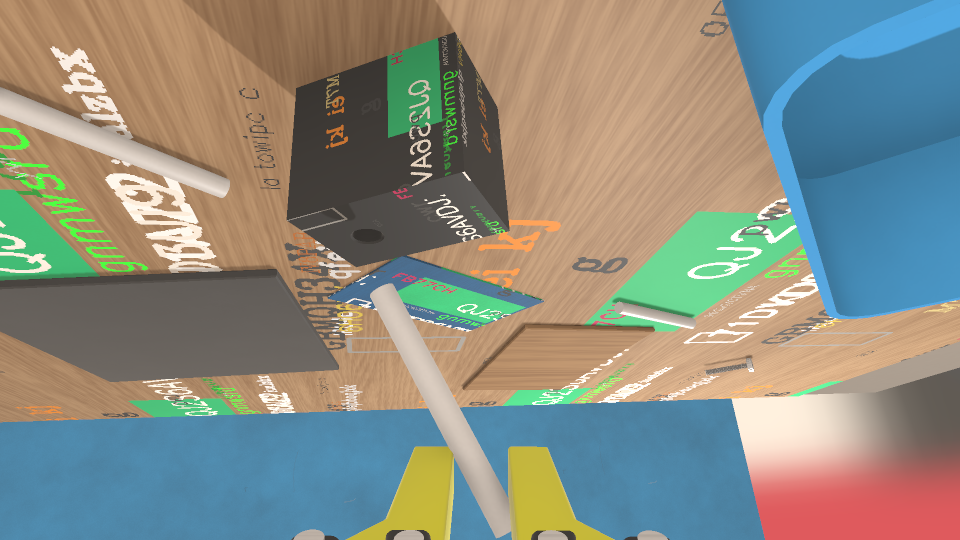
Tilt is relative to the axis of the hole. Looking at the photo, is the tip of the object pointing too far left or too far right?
It's pointing too far left.

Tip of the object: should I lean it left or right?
Right.

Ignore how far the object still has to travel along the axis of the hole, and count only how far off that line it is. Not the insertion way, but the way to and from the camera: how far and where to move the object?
3 mm closer to the camera

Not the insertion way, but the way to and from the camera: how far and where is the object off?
3 mm too far from the camera

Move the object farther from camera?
No

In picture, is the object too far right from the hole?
Yes

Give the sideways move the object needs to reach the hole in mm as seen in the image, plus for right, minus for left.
-3 mm

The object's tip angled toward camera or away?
toward

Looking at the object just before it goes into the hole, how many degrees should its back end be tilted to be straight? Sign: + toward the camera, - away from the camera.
+2.3°
